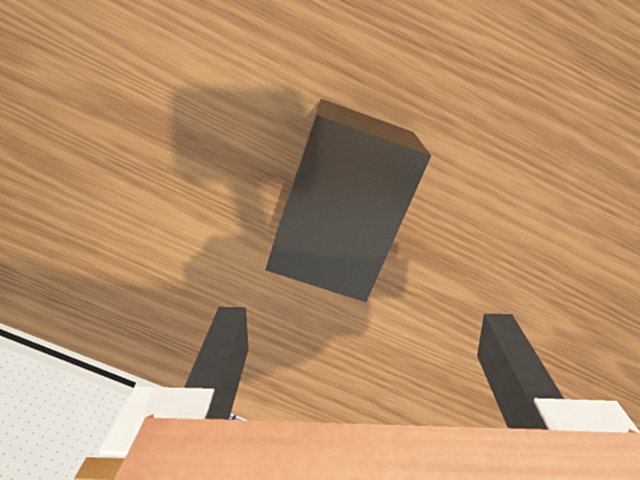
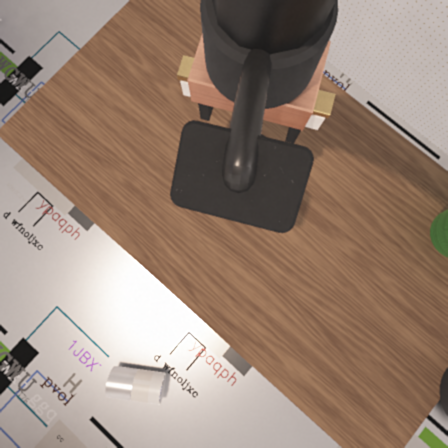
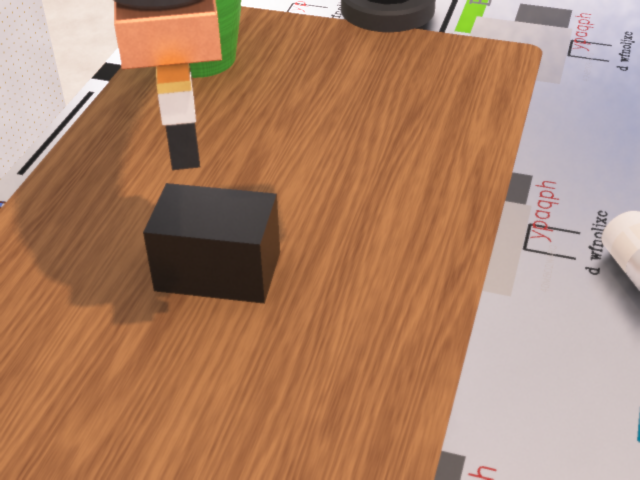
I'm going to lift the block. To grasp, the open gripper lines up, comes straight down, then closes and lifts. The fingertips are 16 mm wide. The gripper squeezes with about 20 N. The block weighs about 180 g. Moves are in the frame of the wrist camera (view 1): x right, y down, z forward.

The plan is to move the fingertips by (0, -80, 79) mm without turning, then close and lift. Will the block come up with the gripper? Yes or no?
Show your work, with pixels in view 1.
Open fingertips: (273, 129) and (425, 132)
Their height above the table: 21 mm
Way in: clear.
The fingers overlap it by 31 mm from their tips.
Width at the pads: 52 mm
Once gripped, the pads press on it about 5° from head-on.
Weight: about 180 g
Center of mass: (342, 197), 33 mm horizontally from the middle of where it's gripped
The pads can hold that.
Answer: Yes
